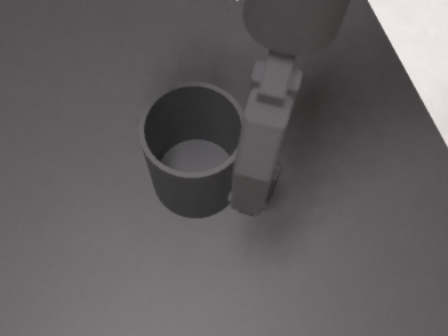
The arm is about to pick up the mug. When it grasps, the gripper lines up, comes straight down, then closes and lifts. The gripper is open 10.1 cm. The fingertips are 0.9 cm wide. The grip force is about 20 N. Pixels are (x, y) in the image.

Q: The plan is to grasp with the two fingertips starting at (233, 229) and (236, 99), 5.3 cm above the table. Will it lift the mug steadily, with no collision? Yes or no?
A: Yes
